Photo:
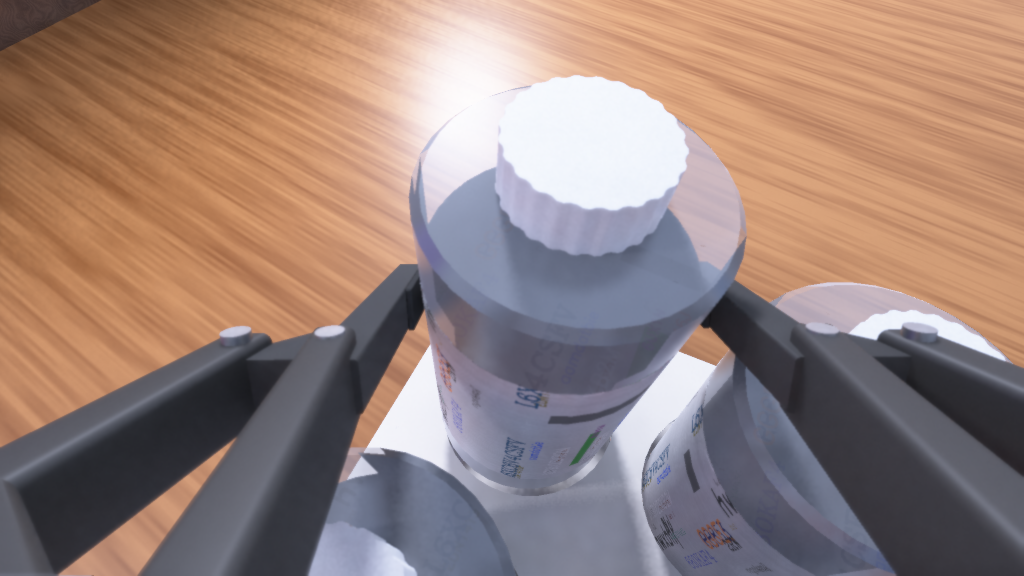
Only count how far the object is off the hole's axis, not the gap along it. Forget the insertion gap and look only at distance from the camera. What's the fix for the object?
Move it away from the camera.
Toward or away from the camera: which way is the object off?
Toward the camera
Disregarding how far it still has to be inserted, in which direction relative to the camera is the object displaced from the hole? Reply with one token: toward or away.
toward
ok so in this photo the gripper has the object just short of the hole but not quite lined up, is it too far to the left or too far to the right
too far to the left
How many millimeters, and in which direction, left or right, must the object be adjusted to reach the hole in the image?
1 mm, right
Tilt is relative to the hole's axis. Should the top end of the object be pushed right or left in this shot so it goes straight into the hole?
Left.
